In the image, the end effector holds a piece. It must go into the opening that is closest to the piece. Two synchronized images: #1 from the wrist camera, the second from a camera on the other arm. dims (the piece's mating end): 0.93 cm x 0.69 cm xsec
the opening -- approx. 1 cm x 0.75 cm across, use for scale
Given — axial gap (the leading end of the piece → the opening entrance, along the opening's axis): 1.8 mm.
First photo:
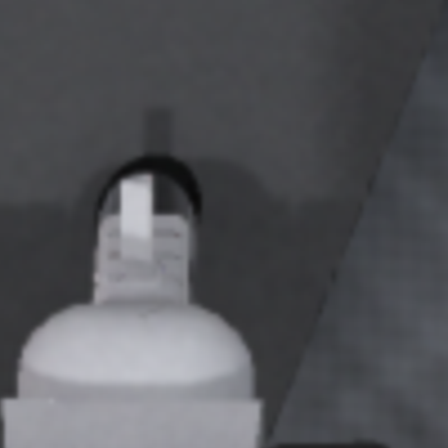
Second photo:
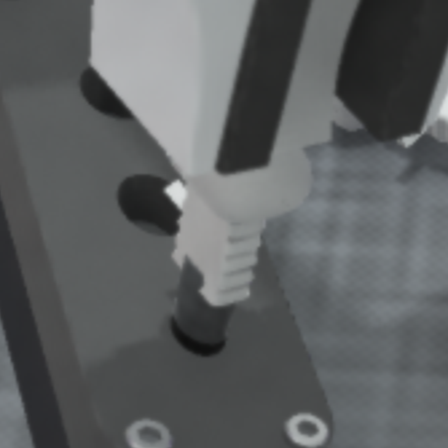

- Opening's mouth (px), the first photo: x=147, y=214
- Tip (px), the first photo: x=147, y=225
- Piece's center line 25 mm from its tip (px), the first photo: x=138, y=416
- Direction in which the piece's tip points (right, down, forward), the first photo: [0.01, -0.44, 0.90]
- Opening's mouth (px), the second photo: x=198, y=331
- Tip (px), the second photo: x=200, y=321
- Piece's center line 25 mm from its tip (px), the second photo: x=230, y=179
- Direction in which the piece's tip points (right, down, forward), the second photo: [-0.27, 0.63, 0.73]
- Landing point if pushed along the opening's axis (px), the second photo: x=198, y=331
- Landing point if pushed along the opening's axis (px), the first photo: x=147, y=214
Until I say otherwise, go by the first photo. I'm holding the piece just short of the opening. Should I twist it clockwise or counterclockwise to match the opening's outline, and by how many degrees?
Clockwise, 18.3 degrees.
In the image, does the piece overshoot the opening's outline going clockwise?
No.
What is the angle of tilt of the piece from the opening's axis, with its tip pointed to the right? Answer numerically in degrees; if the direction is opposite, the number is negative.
2.3
